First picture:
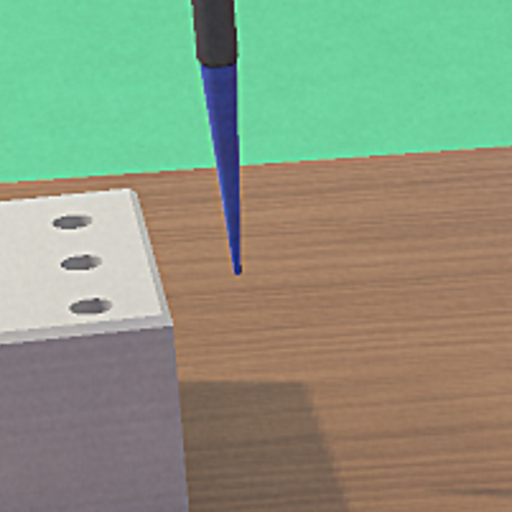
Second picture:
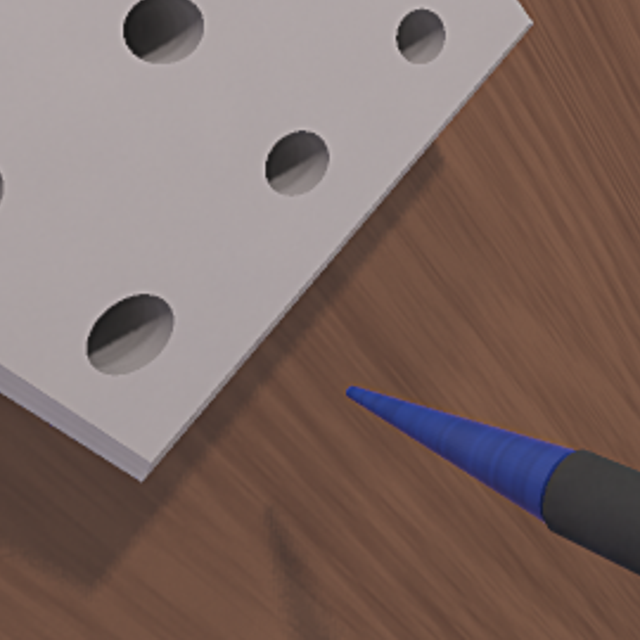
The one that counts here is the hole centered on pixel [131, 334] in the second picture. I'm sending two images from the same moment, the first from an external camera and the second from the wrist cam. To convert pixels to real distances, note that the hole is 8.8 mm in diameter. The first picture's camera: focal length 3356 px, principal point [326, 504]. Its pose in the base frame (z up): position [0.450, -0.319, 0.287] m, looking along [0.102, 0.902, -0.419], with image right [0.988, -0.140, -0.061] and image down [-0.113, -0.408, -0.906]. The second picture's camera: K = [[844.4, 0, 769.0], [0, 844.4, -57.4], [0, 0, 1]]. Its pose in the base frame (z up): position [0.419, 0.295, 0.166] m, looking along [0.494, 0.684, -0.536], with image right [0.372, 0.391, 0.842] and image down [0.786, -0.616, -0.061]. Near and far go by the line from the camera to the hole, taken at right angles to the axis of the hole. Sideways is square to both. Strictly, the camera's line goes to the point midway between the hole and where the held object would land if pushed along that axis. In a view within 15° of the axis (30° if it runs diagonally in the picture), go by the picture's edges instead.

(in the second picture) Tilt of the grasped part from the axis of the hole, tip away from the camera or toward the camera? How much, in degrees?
away, 1 deg
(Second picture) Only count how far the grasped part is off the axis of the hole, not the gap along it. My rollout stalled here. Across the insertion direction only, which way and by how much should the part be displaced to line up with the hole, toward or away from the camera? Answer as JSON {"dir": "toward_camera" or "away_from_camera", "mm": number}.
{"dir": "toward_camera", "mm": 32}
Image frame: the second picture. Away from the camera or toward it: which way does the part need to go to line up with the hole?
toward
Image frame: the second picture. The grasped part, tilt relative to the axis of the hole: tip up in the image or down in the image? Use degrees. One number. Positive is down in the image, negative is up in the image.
-2
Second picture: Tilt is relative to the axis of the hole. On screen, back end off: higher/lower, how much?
Lower, 2°
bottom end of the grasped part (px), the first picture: [237, 273]
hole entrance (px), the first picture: [91, 306]
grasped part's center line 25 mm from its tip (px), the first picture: [227, 157]
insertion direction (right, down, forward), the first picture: [0.06, 0.91, 0.42]
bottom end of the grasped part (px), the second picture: [350, 391]
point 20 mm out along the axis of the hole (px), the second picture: [214, 369]
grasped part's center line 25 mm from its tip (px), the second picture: [457, 439]
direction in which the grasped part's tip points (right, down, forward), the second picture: [-0.82, 0.06, 0.57]
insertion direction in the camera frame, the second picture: [-0.84, 0.06, 0.54]
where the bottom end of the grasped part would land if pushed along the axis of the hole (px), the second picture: [350, 391]
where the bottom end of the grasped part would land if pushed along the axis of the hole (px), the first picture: [237, 273]
